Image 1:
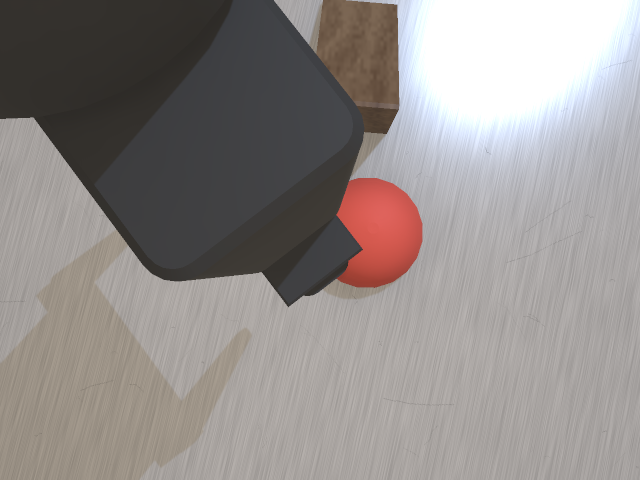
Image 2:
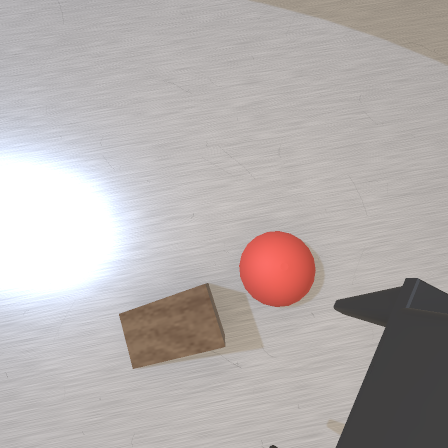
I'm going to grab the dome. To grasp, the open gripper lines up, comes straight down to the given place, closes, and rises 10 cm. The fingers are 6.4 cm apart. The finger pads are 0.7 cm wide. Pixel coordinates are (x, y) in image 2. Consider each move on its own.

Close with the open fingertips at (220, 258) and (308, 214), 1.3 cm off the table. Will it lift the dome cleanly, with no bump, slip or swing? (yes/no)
no

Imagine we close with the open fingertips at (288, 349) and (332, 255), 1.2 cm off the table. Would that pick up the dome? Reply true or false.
false
